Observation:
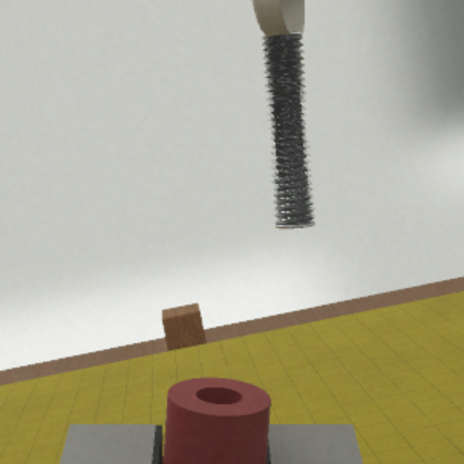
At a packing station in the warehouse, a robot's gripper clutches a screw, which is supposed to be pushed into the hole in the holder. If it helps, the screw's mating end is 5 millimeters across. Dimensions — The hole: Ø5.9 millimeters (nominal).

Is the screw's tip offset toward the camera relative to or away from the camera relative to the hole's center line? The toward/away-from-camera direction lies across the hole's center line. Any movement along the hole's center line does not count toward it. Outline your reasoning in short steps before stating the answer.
Tip at [295, 226], hole at [219, 395]
Gap along the axis ≈ 22.9 mm
Pushed straight in, it lands at [279, 413]
Its miss has a component of 11.8 px toward the camera
Scale that way ≈ 2.99 px/mm
Offset = 11.8 / 2.99 = 3.9 mm
Answer: toward
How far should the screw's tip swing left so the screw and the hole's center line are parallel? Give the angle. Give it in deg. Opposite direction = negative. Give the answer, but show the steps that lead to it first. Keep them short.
Tip at [295, 226]
20 mm back along its center line: [283, 55]
If it were straight, that would be at [309, 54]
The difference has a component of 25.8 px left
At about 8.71 px/mm, that's 25.8 / 8.71 = 3.0 mm
Its back end leans asin(3.0 / 20) = 9° that way, so its tip points right
Answer: 9
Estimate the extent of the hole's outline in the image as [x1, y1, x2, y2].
[195, 387, 242, 404]
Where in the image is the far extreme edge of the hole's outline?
[220, 387]
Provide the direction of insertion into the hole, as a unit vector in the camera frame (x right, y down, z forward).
[-0.07, 0.99, 0.13]
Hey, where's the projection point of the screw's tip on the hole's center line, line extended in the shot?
[232, 216]
